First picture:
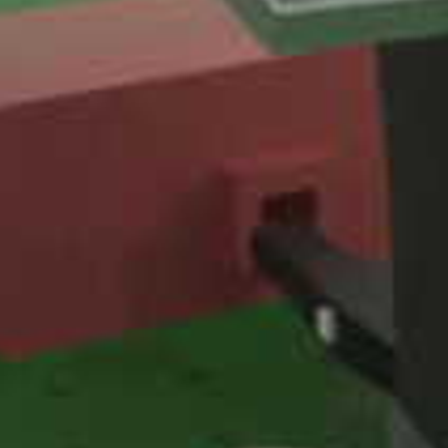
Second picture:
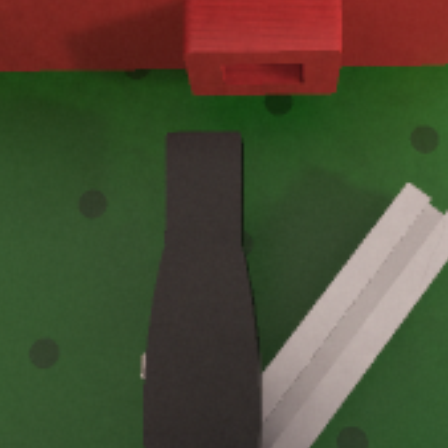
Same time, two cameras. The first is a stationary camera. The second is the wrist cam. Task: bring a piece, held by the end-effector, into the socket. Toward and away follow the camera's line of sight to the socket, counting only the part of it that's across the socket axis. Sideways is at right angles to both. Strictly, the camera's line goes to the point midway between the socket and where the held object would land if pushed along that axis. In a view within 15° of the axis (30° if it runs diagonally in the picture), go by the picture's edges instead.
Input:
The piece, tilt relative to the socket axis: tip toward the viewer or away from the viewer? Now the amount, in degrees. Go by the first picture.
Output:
Toward, 2°
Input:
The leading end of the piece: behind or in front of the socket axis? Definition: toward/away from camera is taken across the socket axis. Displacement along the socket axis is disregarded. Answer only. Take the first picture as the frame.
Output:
In front
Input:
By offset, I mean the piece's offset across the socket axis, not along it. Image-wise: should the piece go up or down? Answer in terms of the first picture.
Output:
Up
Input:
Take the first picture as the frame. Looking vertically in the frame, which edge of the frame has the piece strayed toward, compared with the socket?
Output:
The bottom edge
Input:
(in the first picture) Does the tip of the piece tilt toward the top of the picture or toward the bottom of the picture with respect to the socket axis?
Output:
Up
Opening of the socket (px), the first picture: (288, 214)
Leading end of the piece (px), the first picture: (274, 240)
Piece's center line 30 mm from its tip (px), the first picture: (371, 316)
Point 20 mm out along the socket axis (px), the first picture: (351, 254)
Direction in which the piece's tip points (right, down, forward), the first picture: [-0.52, -0.40, 0.75]
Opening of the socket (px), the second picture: (263, 74)
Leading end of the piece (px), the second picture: (205, 136)
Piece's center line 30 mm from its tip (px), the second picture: (204, 379)
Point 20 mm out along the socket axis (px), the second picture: (265, 227)
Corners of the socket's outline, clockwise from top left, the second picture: (221, 64), (305, 63), (303, 83), (223, 84)
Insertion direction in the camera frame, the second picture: [0.00, -0.96, 0.30]
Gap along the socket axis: 8 mm
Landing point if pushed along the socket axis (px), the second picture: (206, 75)
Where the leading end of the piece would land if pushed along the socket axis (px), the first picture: (249, 223)
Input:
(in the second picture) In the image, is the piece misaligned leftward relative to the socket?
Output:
Yes
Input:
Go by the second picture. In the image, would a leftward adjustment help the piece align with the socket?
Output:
No
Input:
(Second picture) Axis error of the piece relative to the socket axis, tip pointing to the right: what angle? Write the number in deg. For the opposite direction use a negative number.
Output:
0
